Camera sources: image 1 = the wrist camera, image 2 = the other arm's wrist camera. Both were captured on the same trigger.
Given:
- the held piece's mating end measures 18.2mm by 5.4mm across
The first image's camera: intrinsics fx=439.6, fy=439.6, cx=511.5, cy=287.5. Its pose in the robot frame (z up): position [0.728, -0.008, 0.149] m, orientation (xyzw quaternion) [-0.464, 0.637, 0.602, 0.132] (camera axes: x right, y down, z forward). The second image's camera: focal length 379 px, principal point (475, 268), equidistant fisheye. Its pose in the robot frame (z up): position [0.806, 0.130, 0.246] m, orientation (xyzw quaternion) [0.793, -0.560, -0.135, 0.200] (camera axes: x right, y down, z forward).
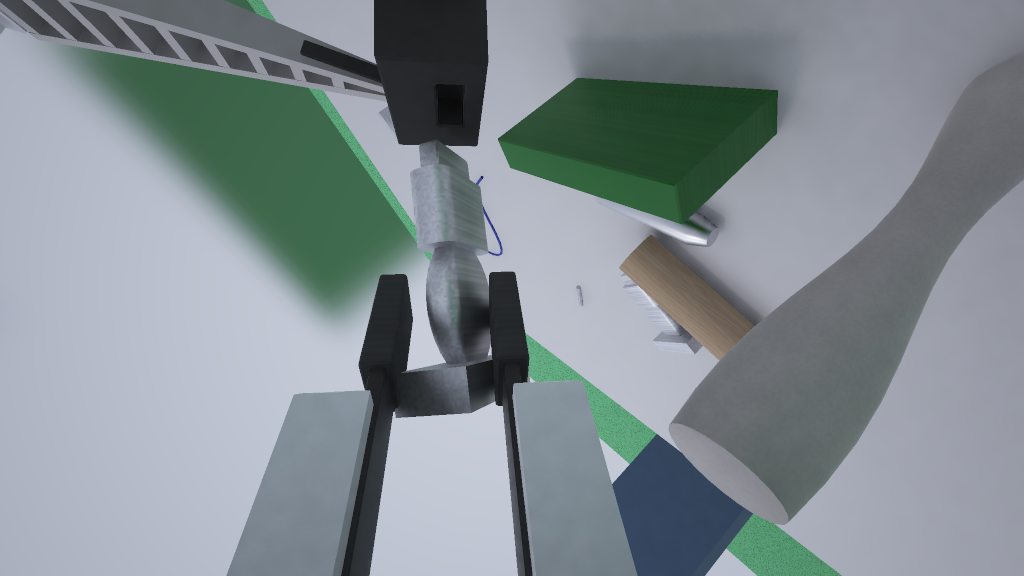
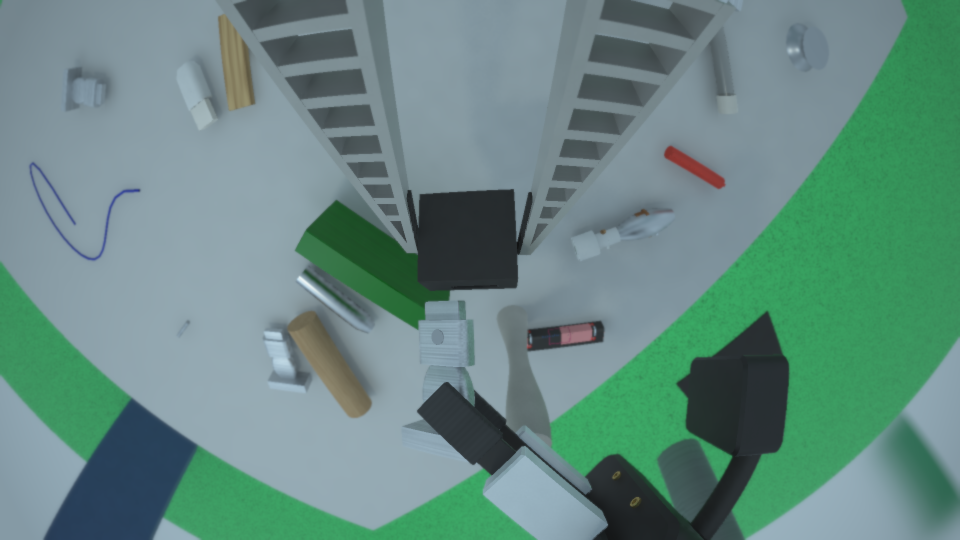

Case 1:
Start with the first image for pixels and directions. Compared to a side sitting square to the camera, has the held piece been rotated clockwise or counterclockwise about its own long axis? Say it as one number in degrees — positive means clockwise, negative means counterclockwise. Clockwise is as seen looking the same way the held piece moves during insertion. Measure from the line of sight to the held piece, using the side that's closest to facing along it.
-26
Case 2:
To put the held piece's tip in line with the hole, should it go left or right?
right
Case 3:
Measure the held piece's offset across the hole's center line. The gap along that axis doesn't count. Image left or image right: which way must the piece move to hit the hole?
Image right
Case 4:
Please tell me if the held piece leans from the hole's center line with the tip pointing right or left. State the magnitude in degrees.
left, 5°
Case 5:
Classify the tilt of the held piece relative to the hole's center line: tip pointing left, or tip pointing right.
left
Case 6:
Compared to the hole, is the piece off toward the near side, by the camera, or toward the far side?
Toward the far side, 13 mm.
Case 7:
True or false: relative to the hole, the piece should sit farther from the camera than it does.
False
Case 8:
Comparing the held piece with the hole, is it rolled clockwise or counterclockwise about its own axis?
counterclockwise
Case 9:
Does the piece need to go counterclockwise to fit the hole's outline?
No
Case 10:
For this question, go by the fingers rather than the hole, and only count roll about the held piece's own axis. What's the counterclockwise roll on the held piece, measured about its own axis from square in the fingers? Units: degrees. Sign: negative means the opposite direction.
+26
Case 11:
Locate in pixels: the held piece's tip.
(444, 153)
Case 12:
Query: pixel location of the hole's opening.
(450, 108)
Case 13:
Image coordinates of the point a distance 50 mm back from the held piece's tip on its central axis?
(465, 336)
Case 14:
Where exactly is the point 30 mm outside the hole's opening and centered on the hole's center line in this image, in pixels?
(453, 227)
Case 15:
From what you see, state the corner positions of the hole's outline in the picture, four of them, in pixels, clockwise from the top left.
(435, 85), (464, 86), (462, 127), (438, 126)
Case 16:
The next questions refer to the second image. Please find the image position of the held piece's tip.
(444, 301)
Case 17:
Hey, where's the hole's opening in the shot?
(475, 287)
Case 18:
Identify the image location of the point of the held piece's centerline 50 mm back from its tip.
(448, 415)
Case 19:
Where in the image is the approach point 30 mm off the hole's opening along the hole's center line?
(476, 356)
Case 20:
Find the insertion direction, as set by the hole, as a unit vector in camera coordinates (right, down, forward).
[-0.02, -0.98, 0.20]
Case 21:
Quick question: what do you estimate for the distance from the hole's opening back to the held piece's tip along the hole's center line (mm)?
6 mm
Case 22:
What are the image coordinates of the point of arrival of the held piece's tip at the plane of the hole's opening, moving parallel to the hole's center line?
(444, 287)
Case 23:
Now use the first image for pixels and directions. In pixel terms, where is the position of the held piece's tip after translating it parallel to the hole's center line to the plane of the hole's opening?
(444, 132)
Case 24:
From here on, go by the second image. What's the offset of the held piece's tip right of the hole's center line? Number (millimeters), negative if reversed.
-13
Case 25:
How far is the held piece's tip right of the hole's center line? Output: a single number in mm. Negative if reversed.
-13
